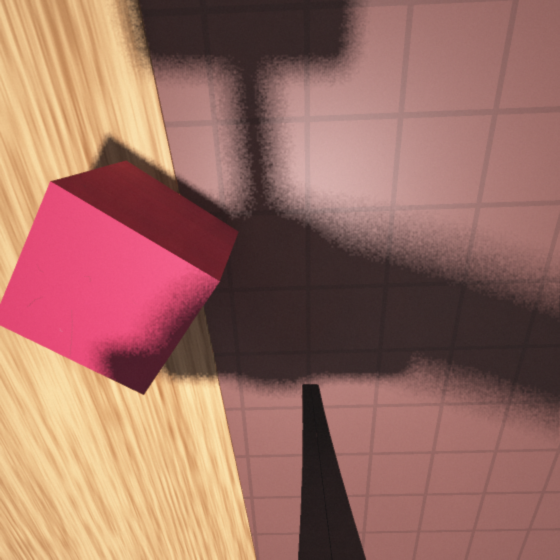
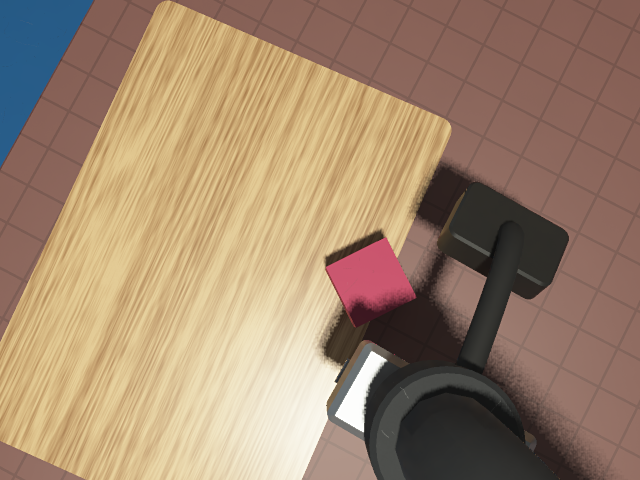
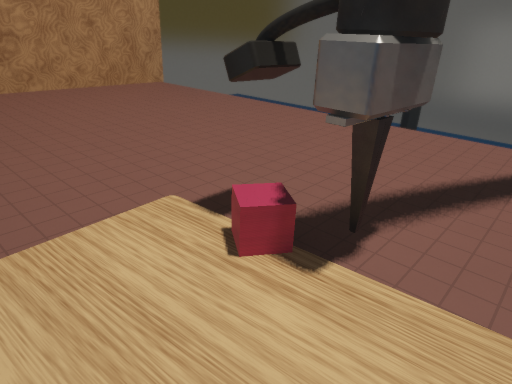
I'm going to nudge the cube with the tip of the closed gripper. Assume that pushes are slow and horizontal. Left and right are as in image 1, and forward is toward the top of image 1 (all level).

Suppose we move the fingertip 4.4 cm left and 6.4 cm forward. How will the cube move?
It slides, and turns counterclockwise by about 30° (seen from above).
